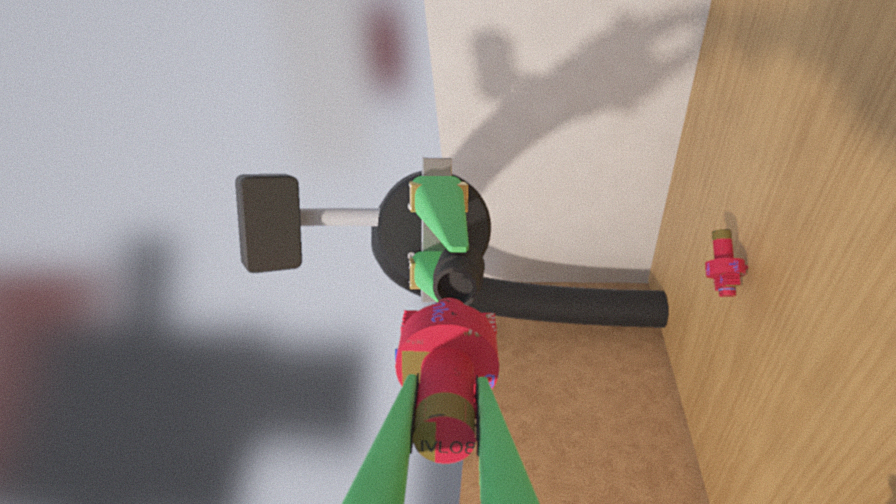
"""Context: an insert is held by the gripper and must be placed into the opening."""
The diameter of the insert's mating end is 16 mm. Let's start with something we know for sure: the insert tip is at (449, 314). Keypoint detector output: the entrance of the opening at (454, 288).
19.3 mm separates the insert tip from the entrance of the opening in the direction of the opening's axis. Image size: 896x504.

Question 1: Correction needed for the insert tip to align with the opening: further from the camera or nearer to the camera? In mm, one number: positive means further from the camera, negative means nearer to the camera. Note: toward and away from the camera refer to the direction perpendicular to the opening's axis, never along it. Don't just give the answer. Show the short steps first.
Tip at (449, 314), opening at (454, 288)
Gap along the axis ≈ 19.3 mm
Pushed straight in, it lands at (455, 293)
Its miss has a component of 4.6 px further from the camera
Scale that way ≈ 2.0 px/mm
Offset = 4.6 / 2.0 = 2.3 mm
Answer: -2.3

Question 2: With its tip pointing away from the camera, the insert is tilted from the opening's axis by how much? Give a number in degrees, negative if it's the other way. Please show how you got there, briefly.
If it were straight, the insert would be seen about 29° from end-on
It's seen about 32° from end-on
Its rear end leans 32 - 29 = 3° further from the camera, so its tip points nearer to the camera
Answer: -3

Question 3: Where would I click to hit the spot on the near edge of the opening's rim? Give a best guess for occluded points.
(459, 272)

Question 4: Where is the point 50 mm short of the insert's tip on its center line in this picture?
(446, 396)

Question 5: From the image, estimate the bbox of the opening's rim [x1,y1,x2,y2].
[437, 272, 472, 304]

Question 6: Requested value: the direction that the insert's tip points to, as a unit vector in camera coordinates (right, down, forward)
[0.02, -0.42, 0.91]

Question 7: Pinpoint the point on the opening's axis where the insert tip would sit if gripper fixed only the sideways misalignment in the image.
(449, 308)
